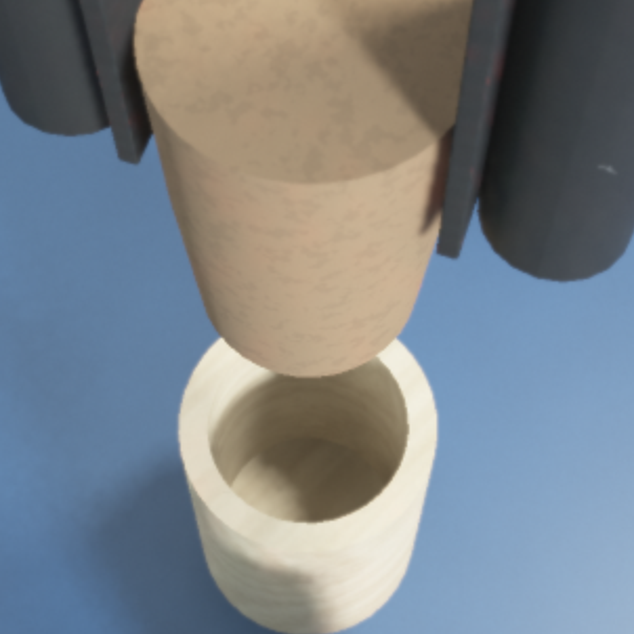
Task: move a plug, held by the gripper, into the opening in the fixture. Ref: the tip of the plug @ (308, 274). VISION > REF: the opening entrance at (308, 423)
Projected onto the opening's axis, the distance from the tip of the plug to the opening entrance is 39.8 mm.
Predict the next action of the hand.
It's lined up and straight, so guide it straight in.
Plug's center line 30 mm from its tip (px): (310, 100)
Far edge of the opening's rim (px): (308, 330)
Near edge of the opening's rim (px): (307, 523)
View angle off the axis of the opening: 20.2°
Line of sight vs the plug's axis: 26.2°
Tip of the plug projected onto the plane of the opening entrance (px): (308, 422)
